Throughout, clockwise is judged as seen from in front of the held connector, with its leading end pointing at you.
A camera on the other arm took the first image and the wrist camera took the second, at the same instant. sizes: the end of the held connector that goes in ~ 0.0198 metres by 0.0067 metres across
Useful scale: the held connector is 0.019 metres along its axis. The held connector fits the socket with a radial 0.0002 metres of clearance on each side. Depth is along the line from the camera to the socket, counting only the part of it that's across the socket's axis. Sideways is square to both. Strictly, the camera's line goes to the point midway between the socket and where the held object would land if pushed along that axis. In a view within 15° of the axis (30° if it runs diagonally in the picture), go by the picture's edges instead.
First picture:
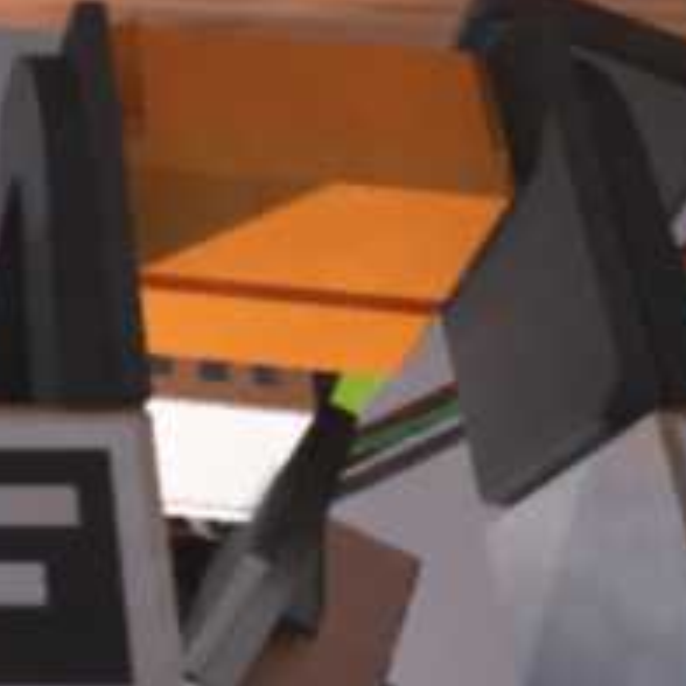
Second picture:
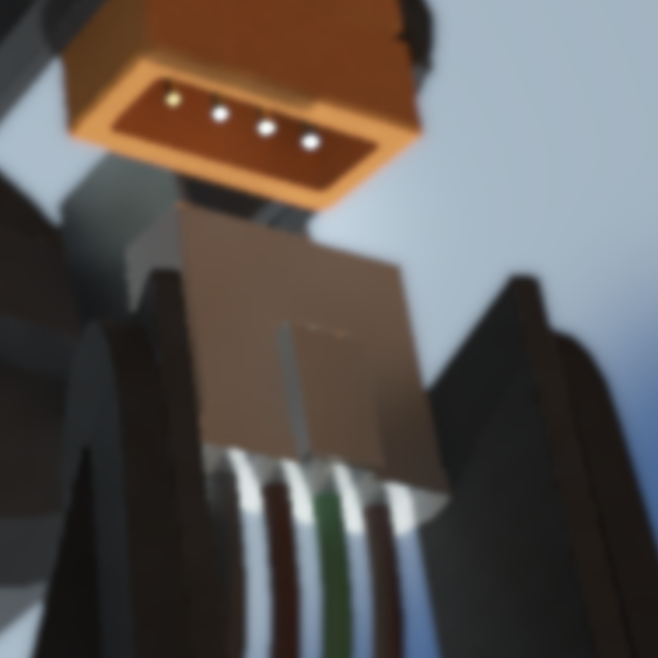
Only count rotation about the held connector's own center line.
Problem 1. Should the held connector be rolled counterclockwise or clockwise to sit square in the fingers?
clockwise
